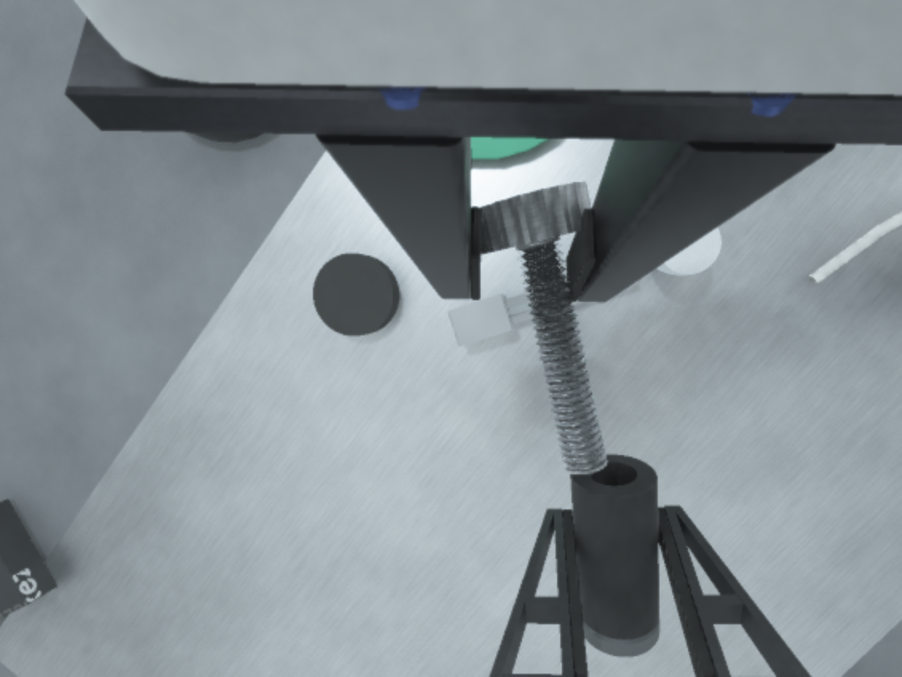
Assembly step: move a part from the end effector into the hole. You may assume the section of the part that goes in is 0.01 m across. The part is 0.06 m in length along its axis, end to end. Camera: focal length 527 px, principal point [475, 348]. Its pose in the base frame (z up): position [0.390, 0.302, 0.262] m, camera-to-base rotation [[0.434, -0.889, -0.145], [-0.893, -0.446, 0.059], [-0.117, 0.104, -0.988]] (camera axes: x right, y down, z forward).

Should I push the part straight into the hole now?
Not yet. Swing the part's rear end 8° to the right and 4° toward the viewer, pivoting on its leading end. Shift the part 5.8 mm to the right. Then guide it straight in.
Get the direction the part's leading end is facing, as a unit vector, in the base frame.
[-0.77, -0.63, -0.09]
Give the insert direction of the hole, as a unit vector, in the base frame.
[-0.84, -0.51, -0.18]
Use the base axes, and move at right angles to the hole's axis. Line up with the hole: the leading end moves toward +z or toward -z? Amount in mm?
+z, 0.2 mm
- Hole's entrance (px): [612, 473]
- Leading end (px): [586, 465]
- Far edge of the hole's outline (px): [611, 462]
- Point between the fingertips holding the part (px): [523, 279]
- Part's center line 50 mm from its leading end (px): [538, 244]
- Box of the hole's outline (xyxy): [589, 462, 637, 485]
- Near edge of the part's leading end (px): [585, 475]
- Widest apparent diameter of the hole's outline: 48 px
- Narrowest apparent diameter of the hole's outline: 24 px
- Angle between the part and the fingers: 65°
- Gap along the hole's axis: 2.1 mm
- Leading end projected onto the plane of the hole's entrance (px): [586, 474]
